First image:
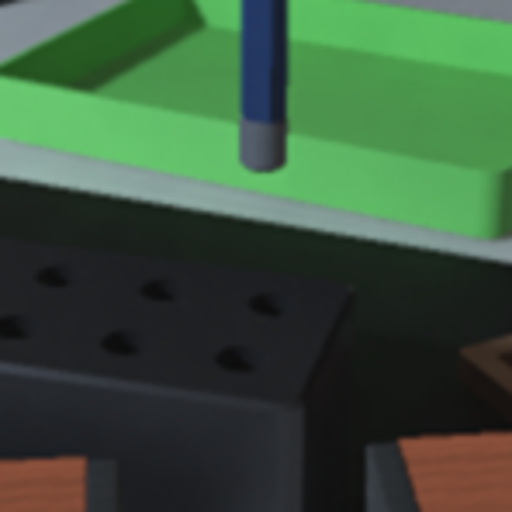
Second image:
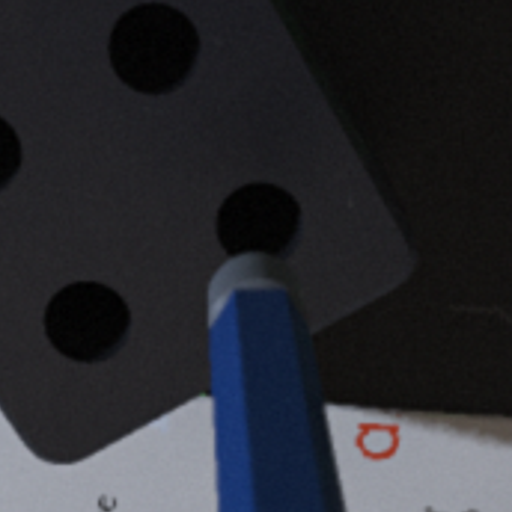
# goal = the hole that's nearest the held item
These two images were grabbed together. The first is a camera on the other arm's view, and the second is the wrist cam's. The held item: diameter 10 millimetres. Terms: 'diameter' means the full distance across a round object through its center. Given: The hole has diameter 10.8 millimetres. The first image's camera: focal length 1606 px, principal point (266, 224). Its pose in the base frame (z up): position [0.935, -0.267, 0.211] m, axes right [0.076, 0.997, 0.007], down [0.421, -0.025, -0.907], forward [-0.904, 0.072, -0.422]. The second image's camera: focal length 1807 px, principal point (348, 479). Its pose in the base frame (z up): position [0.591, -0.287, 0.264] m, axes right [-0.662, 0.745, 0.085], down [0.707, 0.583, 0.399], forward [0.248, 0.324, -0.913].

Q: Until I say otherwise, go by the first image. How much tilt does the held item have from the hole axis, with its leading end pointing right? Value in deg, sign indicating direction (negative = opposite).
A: 0

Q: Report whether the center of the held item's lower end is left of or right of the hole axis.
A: left
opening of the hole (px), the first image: (273, 304)
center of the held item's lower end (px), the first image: (263, 165)
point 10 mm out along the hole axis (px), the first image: (273, 262)
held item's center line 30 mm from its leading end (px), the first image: (264, 25)
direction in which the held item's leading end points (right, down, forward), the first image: [-0.01, 0.91, 0.42]
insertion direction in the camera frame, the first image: [-0.01, 0.91, 0.42]
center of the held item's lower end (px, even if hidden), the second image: (255, 295)
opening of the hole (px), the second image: (260, 225)
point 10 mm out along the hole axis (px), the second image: (263, 248)
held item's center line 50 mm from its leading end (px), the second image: (279, 487)
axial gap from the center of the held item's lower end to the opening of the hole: 32.4 mm
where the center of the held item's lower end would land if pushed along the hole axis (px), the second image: (245, 214)
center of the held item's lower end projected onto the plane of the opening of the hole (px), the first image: (262, 304)

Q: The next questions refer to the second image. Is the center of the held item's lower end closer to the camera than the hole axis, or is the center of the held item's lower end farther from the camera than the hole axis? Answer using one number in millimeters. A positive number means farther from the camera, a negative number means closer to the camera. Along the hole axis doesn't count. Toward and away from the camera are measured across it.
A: -1.6
